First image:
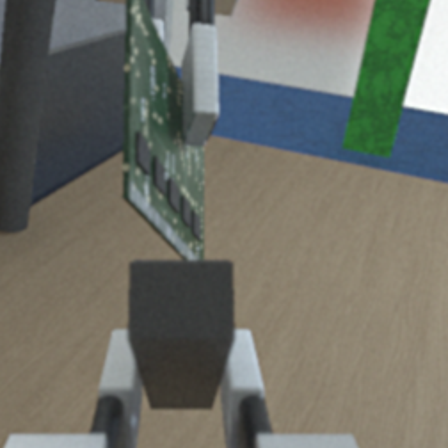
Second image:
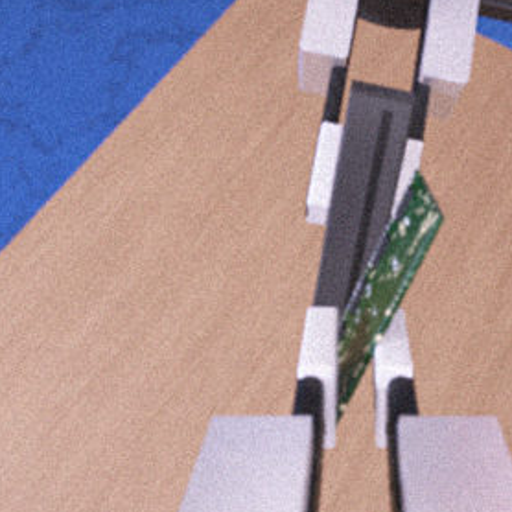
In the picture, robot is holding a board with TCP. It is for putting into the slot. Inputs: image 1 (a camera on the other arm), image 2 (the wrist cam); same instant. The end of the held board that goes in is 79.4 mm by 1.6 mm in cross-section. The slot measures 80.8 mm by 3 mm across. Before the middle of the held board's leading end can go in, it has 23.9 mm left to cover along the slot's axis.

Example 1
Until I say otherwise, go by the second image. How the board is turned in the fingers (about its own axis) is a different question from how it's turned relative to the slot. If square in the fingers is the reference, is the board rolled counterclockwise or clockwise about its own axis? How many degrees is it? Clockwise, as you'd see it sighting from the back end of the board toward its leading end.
25° clockwise
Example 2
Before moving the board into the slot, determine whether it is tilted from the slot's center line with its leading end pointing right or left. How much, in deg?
1° left
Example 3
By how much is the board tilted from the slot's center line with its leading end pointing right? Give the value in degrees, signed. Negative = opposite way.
-1
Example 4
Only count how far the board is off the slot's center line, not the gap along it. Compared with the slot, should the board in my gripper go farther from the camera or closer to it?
It should go closer to the camera.
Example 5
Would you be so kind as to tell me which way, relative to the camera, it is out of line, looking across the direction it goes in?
Away from the camera
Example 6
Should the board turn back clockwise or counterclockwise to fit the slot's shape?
counterclockwise
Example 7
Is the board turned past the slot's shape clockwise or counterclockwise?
clockwise
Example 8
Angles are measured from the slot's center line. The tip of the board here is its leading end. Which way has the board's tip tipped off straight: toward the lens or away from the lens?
Away from the lens, by 7°.
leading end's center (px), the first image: [172, 246]
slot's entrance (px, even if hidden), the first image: [173, 321]
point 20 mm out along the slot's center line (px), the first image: [173, 248]
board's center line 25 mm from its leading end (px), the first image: [172, 162]
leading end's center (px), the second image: [357, 292]
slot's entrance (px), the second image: [362, 236]
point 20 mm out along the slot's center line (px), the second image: [361, 261]
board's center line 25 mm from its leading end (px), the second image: [357, 325]
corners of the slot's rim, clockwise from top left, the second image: [382, 110], [392, 112], [345, 341], [336, 340]
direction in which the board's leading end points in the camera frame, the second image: [-0.03, -0.35, 0.94]
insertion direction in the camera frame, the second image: [-0.01, -0.45, 0.89]
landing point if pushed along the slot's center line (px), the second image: [359, 259]
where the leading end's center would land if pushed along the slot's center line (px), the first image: [171, 329]
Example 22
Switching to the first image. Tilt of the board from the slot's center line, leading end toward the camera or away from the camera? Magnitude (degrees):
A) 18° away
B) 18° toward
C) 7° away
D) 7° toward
C
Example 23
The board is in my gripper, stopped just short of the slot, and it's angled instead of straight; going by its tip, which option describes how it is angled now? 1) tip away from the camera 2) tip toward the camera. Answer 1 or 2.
1
